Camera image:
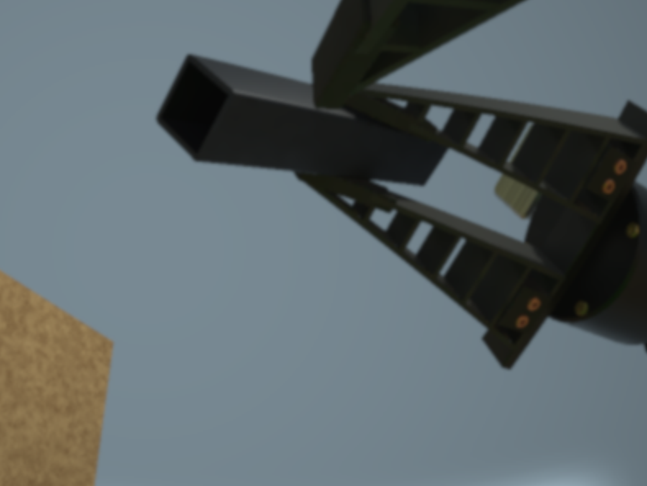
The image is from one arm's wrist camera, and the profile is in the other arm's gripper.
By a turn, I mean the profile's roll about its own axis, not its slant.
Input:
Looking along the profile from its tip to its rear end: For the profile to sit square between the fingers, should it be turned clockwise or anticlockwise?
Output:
Anticlockwise
